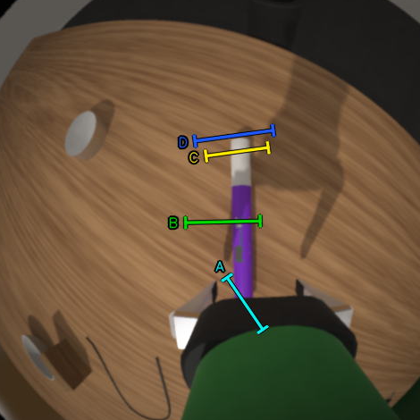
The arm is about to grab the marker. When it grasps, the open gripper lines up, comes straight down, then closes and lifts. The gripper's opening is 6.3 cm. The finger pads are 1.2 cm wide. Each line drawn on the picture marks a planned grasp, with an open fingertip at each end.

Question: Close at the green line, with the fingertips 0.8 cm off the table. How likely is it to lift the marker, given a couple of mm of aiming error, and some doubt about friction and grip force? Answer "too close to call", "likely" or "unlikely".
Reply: likely
